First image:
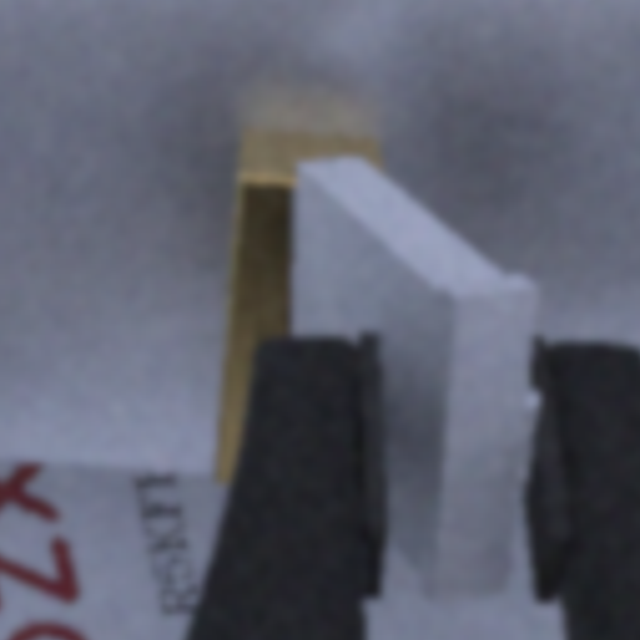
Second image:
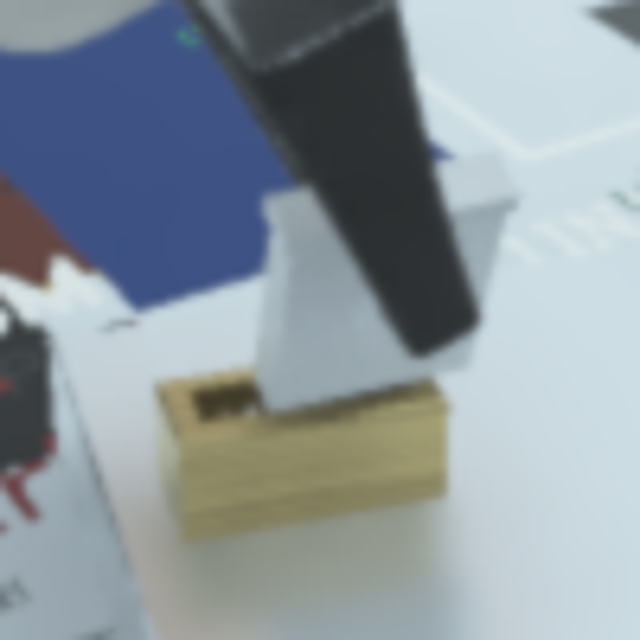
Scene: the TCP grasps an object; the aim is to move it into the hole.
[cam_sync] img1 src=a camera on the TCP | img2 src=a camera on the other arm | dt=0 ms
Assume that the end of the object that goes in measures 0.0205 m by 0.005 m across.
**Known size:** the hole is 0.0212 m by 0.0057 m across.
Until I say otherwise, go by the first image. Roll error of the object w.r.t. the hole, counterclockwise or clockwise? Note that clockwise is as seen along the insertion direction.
counterclockwise

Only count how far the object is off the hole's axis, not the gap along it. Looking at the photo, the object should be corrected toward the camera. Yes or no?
No

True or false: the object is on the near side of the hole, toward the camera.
True

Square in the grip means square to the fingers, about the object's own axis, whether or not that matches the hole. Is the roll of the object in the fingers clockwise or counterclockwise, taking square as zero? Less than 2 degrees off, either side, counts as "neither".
neither

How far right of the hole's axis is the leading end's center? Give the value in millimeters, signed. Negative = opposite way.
+2

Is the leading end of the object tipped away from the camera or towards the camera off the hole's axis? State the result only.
towards

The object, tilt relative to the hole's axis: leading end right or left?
left

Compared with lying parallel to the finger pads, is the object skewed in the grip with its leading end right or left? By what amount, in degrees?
left, 22 degrees

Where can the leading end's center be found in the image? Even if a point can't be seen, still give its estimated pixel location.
x=321, y=285

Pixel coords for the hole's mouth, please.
x=296, y=342

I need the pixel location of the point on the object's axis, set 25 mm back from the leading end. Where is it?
x=472, y=440

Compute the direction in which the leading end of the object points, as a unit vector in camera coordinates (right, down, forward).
[-0.37, -0.38, 0.85]

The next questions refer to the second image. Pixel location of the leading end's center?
x=361, y=371

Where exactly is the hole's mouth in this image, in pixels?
x=300, y=388

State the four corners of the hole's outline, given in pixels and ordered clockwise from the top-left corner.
x=187, y=390, x=395, y=356, x=413, y=387, x=200, y=423

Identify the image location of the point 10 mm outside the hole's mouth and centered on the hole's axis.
x=298, y=301

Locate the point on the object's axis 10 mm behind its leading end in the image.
x=372, y=309

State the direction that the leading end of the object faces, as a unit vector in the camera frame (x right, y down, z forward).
[-0.08, 0.67, 0.74]

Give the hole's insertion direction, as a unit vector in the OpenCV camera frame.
[0.02, 0.89, 0.46]

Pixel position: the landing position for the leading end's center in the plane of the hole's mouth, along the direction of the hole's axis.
x=361, y=387

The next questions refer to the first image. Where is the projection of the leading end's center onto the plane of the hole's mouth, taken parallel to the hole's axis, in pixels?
x=321, y=276

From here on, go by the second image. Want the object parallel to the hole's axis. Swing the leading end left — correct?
no
